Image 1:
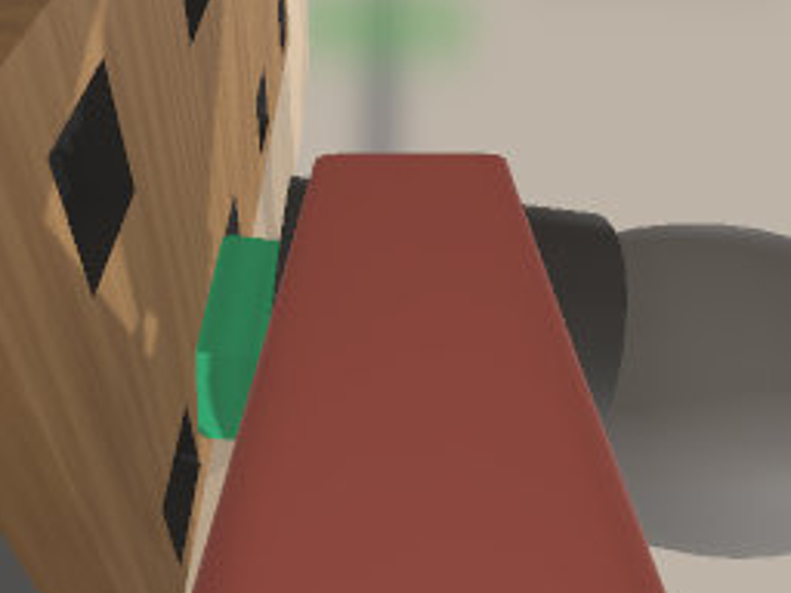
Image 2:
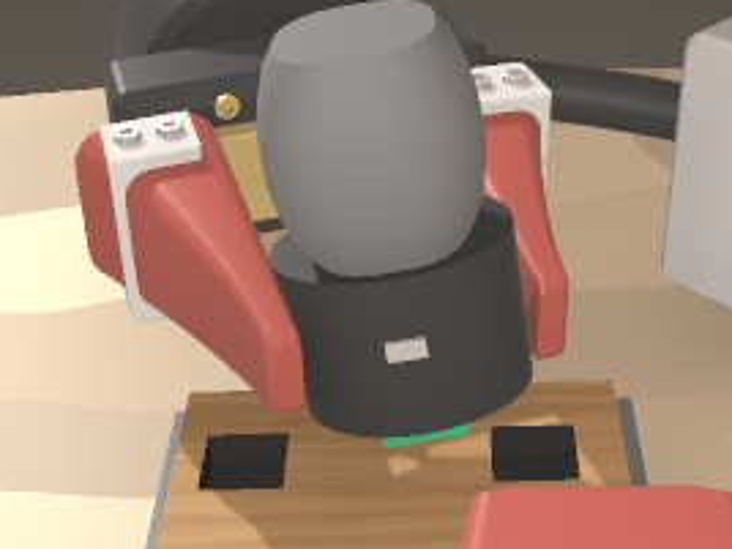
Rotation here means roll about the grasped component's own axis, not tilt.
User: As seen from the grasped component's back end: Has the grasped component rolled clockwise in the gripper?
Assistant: yes

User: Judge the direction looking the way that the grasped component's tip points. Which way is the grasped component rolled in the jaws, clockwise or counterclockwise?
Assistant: clockwise
